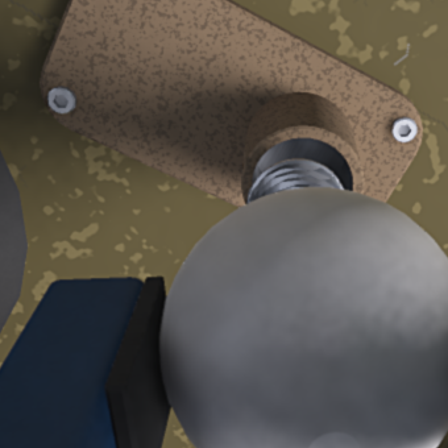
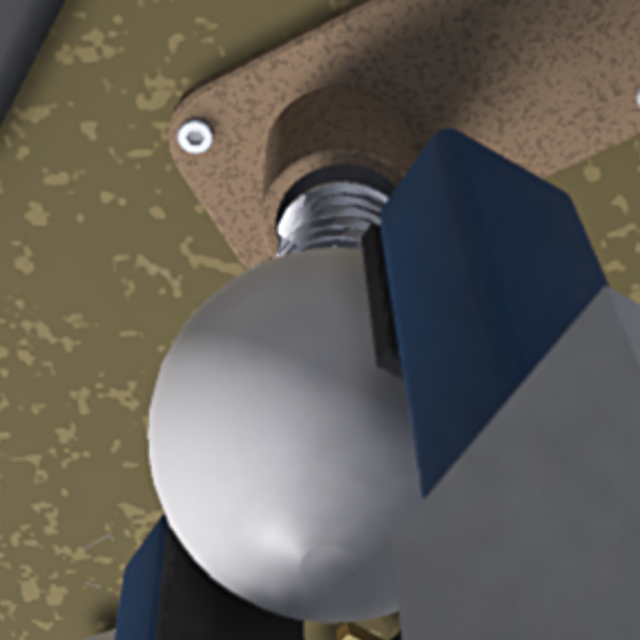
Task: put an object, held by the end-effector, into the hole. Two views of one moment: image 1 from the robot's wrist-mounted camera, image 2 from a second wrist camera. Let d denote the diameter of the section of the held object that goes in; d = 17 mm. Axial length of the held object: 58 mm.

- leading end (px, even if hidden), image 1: [296, 201]
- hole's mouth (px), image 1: [303, 185]
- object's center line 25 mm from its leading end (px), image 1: [308, 280]
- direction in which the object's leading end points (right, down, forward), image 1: [-0.12, -0.47, 0.88]
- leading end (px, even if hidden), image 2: [344, 235]
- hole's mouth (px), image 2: [342, 224]
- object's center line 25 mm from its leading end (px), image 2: [338, 350]
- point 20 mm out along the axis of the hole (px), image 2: [346, 306]
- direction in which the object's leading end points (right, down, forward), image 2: [0.03, -0.56, 0.83]
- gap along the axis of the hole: 5.3 mm
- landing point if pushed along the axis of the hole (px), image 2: [343, 214]
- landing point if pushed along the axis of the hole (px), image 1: [296, 189]
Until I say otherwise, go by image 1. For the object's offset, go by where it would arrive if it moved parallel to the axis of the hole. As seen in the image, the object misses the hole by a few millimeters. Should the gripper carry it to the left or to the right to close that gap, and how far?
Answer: To the right, 1.2 mm
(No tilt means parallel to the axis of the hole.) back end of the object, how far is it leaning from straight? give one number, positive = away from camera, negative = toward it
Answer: +2°
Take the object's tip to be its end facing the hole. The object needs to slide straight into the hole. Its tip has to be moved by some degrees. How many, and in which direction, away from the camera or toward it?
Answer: 2 degrees, away from the camera.
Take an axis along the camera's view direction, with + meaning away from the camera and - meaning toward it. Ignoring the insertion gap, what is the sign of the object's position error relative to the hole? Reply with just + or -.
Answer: +
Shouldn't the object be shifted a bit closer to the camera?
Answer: Yes
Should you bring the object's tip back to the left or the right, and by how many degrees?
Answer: The right, 3°
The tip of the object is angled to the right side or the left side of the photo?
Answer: It is angled to the left side.
